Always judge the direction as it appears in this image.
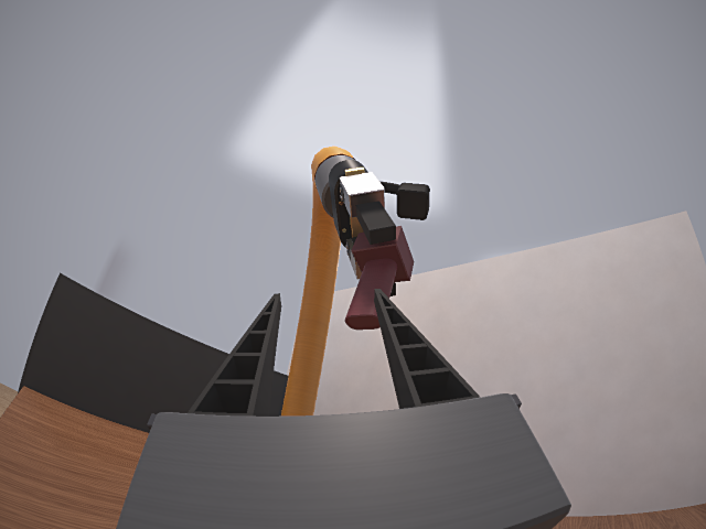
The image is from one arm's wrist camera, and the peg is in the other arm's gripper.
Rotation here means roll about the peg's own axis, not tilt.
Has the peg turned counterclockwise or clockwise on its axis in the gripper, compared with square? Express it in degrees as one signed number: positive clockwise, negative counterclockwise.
-17
